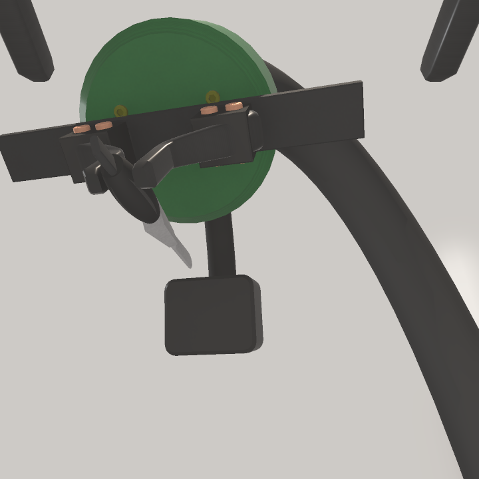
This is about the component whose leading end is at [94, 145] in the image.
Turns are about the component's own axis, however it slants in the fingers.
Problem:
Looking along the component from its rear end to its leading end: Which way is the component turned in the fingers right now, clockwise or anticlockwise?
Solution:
Clockwise
